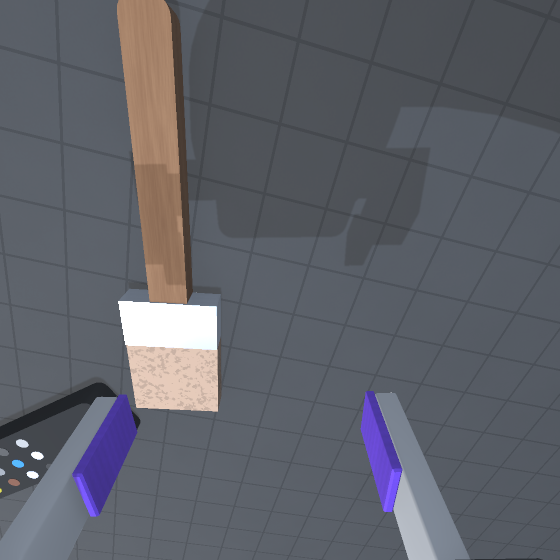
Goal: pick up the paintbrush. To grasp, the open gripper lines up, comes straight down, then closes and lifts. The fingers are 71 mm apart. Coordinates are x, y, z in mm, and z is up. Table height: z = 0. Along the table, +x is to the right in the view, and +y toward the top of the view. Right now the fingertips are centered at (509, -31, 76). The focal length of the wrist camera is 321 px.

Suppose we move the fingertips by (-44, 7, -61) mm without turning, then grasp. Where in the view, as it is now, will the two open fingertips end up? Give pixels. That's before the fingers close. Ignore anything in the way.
(87, 298) and (239, 296)

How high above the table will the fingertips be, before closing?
16 mm

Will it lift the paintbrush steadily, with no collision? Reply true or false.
false
